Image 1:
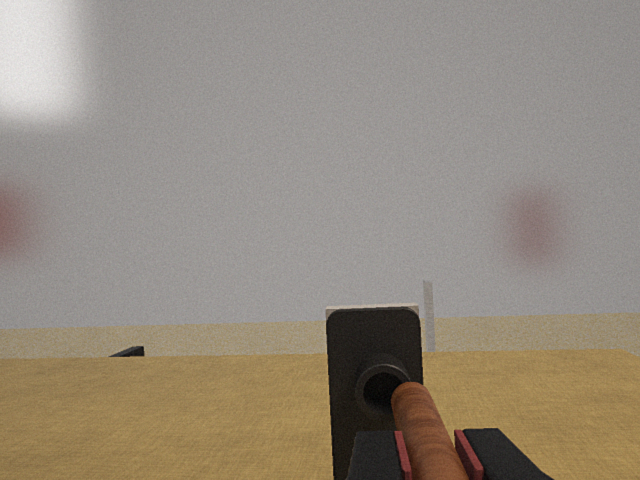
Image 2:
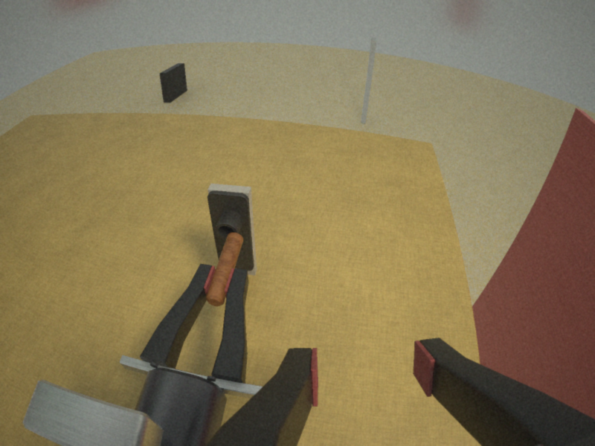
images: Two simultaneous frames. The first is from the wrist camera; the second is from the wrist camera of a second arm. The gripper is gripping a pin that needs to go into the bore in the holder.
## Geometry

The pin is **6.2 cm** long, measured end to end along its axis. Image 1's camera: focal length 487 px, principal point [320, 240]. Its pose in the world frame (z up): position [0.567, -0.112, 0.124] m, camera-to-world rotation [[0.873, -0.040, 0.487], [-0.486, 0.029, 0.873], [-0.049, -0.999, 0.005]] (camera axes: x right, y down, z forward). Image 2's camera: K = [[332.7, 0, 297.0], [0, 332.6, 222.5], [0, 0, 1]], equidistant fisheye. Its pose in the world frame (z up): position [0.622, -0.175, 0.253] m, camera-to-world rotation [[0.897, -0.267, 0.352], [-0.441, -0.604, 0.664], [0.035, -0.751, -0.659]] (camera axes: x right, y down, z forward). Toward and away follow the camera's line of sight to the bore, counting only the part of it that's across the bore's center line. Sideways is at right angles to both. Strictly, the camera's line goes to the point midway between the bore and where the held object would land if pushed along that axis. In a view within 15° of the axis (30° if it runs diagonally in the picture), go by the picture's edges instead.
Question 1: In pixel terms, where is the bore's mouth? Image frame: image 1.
[384, 393]
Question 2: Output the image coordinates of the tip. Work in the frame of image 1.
[410, 399]
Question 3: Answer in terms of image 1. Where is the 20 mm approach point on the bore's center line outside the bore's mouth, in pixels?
[388, 415]
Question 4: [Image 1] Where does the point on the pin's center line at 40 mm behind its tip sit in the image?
[431, 462]
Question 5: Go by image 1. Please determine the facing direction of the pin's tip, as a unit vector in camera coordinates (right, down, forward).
[0.06, -0.04, 1.00]
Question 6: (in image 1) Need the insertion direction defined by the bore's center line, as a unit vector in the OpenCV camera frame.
[0.07, 0.00, 1.00]
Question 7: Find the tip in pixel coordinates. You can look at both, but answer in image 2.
[235, 236]
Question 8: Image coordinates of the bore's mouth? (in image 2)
[226, 232]
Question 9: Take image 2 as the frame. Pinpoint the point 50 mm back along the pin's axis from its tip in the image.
[218, 288]
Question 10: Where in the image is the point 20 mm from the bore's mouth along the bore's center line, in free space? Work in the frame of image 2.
[219, 250]
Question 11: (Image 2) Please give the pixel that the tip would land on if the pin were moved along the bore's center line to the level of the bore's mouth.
[236, 234]
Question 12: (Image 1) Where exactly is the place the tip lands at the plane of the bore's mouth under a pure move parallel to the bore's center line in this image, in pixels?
[410, 397]
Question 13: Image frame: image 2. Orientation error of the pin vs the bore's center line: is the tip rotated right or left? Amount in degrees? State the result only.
Left, 1 deg
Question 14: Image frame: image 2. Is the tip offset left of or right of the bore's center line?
Right
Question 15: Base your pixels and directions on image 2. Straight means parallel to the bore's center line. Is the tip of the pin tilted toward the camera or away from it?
toward
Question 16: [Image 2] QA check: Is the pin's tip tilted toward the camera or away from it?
The tip is tilted 2° toward the camera.
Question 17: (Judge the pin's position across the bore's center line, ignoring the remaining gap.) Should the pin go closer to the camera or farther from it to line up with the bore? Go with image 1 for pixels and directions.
Closer
